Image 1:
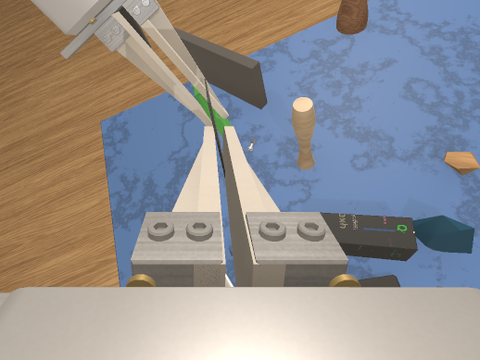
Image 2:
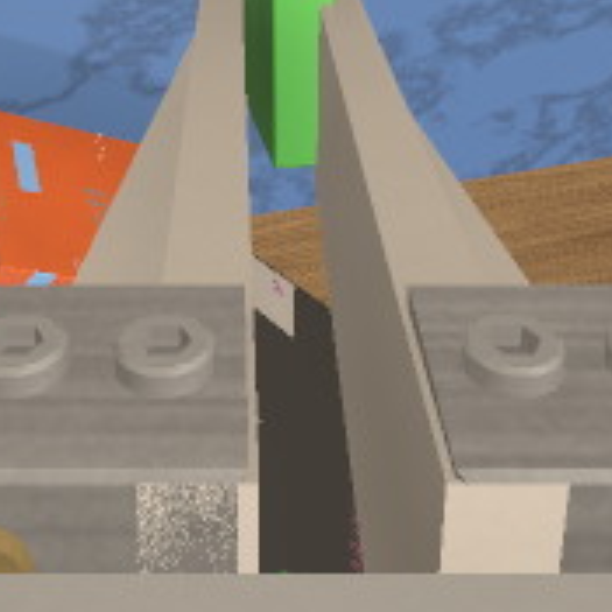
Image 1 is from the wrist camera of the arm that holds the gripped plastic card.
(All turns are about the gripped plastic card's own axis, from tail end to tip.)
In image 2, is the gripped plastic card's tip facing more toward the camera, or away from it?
toward
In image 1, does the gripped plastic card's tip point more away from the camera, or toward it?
away
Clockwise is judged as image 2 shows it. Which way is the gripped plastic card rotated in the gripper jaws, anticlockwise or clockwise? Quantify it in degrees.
clockwise, 13°
